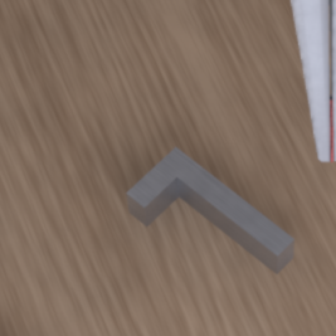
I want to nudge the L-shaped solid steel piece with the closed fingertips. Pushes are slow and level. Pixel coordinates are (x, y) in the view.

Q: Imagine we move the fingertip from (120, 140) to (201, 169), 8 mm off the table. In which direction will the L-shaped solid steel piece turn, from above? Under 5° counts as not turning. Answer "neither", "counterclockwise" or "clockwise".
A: clockwise

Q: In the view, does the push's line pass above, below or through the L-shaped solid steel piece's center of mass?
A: Above it

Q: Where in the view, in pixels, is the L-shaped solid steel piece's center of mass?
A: (209, 206)
